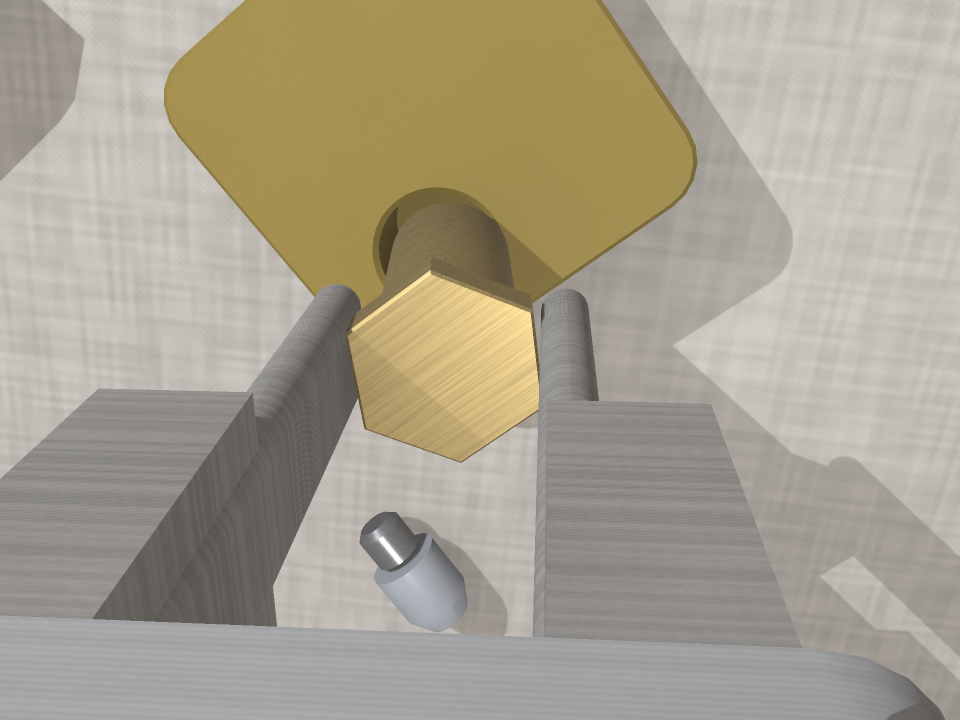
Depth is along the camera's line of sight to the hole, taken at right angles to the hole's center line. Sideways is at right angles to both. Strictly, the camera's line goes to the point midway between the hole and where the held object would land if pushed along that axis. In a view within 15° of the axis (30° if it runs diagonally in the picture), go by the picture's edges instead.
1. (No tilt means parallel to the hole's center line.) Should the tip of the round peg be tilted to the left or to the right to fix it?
The tip should be tilted to the right.
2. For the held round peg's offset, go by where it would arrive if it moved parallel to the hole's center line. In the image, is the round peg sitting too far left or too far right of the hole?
Right
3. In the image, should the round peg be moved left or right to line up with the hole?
Left
